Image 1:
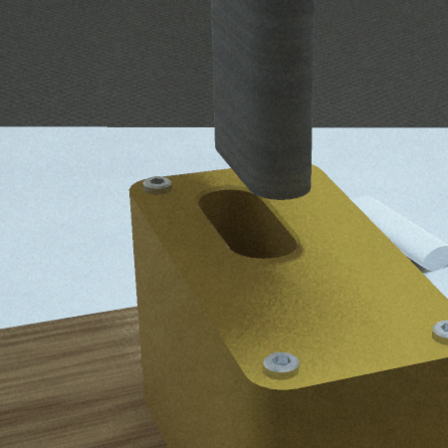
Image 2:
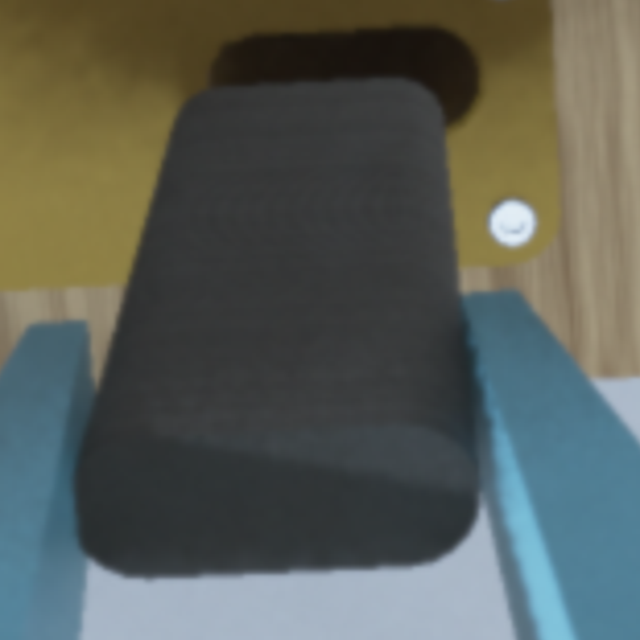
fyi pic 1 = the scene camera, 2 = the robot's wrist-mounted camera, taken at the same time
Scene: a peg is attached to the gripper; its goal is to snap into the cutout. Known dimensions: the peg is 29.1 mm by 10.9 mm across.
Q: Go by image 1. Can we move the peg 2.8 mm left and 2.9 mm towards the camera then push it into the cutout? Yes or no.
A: No. That move goes the wrong way. Move the peg 2.8 mm left and 2.9 mm away from the camera. Then guide it straight in.
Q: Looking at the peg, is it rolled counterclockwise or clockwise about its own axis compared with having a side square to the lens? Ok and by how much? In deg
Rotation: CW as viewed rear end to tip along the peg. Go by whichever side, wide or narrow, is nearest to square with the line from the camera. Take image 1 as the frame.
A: Counterclockwise, 20°
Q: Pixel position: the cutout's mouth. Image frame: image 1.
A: (246, 219)
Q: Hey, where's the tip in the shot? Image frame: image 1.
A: (261, 166)
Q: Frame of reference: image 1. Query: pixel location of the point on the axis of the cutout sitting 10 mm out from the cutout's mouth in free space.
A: (245, 170)
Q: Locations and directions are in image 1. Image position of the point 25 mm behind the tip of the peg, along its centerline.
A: (261, 27)
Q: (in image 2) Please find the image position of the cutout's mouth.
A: (342, 85)
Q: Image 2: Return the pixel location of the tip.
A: (307, 131)
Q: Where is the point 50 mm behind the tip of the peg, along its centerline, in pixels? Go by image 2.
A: (293, 288)
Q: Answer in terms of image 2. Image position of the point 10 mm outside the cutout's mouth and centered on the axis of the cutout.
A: (341, 109)
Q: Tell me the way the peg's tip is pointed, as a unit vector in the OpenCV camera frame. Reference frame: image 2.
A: [0.03, -0.25, 0.97]
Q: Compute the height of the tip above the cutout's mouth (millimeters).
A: 12.0 mm
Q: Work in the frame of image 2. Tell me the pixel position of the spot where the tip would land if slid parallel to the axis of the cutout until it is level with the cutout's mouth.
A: (310, 101)
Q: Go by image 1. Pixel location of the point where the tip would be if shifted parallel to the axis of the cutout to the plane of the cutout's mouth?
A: (261, 226)
